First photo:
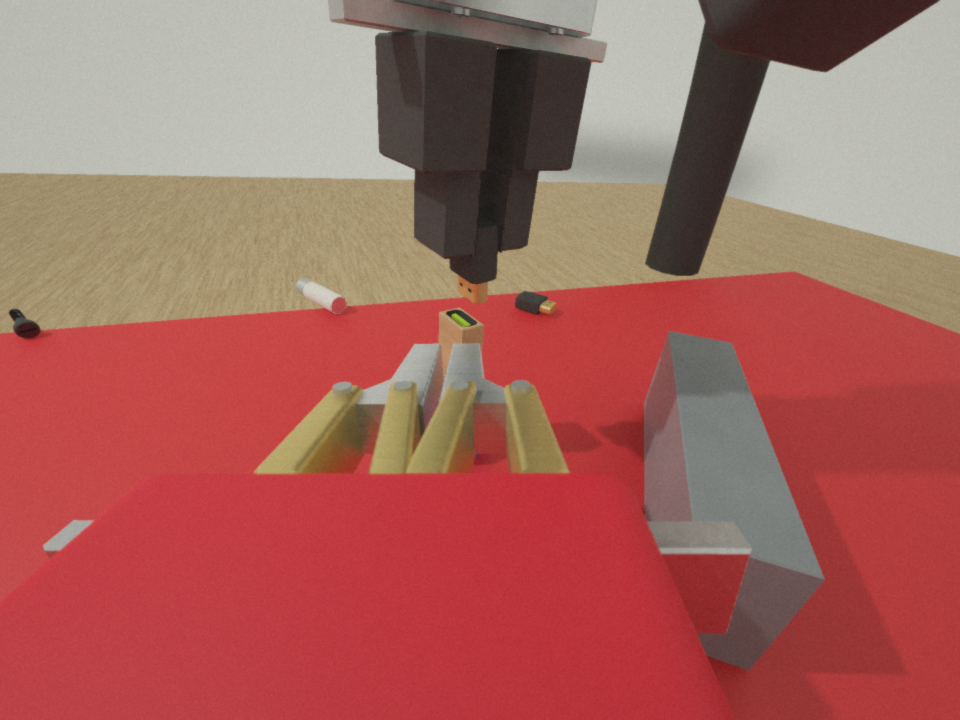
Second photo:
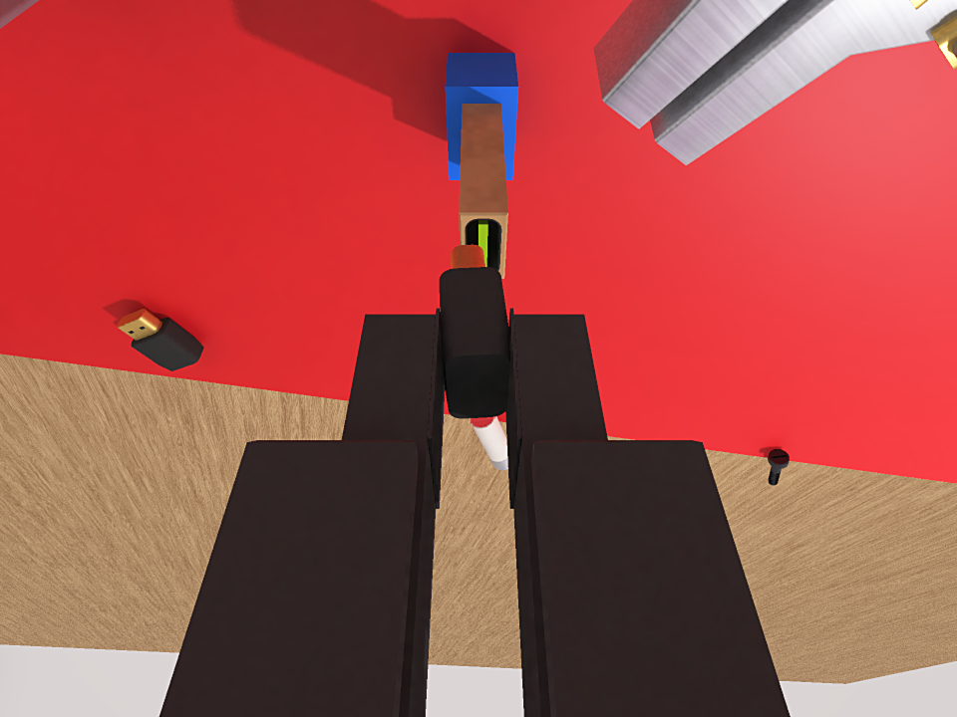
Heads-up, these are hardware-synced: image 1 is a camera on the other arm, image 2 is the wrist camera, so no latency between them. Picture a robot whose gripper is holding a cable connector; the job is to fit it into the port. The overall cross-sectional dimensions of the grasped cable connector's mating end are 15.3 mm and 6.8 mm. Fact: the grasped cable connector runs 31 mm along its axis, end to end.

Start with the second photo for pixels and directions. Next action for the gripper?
Swing the cable connector's back end 4° left, pivoting on its tip. Shift the cable connector 3.4 mm right and 2.1 mm to the far side. Then slide it straight in.
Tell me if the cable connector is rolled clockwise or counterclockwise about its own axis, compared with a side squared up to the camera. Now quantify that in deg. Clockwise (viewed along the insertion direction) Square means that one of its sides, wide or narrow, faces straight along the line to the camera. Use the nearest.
3° clockwise
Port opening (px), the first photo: (461, 317)
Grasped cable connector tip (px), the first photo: (472, 295)
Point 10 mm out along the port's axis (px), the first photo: (462, 296)
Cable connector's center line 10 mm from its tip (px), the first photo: (472, 272)
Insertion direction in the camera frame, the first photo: [-0.07, 0.85, 0.52]
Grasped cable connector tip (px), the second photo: (467, 272)
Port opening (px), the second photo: (483, 248)
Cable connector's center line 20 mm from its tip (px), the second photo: (473, 343)
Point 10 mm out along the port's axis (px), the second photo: (483, 279)
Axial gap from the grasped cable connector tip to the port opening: 10.4 mm
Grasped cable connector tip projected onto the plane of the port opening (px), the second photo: (468, 241)
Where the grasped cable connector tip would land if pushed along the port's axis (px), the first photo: (470, 318)
